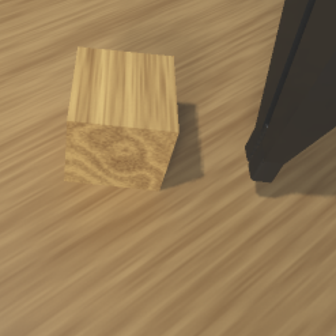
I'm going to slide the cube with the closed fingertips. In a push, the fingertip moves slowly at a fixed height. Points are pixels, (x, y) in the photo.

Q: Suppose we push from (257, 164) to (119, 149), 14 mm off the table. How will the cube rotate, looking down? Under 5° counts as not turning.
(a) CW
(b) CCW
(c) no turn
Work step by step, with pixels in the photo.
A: In the photo, it goes mostly left.
The center of mass is at (118, 119). Projected to the push's height, it's at (117, 125).
The push's line passes below the center of mass.
Pushing left, below the center of mass, turns it clockwise.
Answer: a
